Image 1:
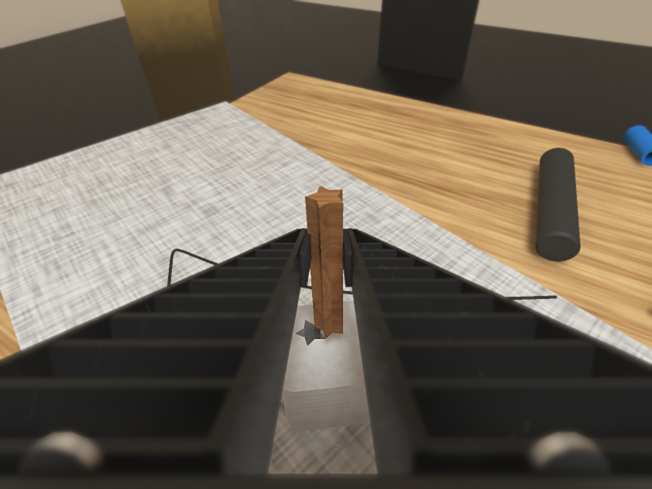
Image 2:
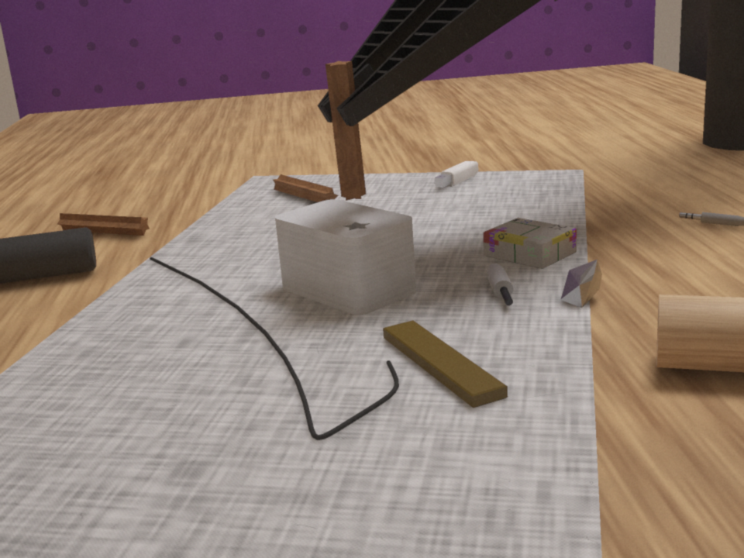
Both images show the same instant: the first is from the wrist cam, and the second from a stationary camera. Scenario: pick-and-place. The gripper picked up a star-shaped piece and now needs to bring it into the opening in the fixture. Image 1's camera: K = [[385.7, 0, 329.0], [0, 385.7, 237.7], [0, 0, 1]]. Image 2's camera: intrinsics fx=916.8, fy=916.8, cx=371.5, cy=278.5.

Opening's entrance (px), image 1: (311, 331)
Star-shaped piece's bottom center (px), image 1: (330, 326)
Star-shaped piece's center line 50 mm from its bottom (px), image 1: (327, 240)
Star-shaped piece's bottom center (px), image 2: (353, 196)
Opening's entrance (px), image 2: (356, 226)
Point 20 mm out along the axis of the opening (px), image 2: (353, 188)
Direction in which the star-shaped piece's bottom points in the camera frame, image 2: [0.10, 0.92, 0.38]
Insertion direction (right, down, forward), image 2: [0.07, 0.94, 0.34]
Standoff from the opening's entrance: 12.8 mm
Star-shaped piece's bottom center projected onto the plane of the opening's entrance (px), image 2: (355, 220)
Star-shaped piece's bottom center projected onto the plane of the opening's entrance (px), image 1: (330, 342)
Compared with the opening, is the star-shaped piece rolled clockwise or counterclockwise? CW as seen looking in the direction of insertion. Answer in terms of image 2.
Clockwise
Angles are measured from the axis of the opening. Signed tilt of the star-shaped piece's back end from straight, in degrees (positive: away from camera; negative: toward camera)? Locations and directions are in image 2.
-2°
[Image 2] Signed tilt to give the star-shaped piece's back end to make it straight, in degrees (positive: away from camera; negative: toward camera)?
+2°
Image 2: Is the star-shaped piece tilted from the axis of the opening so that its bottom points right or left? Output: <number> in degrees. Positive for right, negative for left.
2
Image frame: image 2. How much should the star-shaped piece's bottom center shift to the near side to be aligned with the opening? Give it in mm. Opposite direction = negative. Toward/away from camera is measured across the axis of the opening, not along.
10.7
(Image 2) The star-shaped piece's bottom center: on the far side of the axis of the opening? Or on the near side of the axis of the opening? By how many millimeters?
Far side, 10.7 mm
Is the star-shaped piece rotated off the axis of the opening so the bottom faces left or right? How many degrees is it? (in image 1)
Right, 1°
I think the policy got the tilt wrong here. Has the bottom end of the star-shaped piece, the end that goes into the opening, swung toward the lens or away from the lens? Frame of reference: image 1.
toward
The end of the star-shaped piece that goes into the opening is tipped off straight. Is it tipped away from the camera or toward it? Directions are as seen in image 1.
toward
